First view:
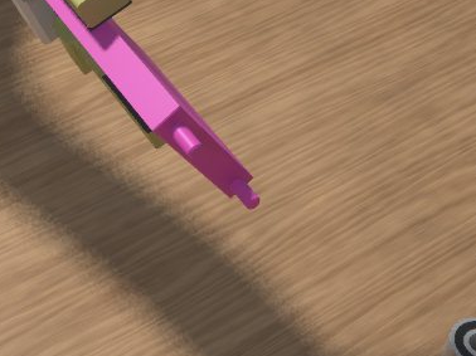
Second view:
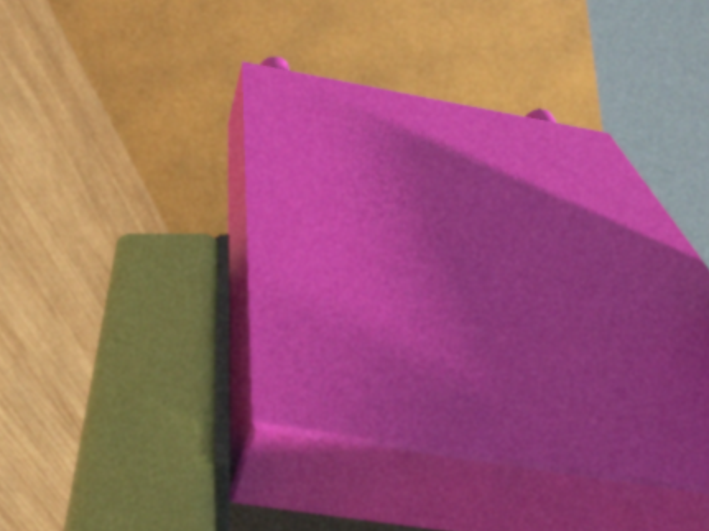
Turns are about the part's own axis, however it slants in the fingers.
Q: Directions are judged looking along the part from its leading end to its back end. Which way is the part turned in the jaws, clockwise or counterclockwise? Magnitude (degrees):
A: 12° counterclockwise
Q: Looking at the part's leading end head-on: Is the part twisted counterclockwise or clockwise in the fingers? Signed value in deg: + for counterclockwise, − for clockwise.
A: 12
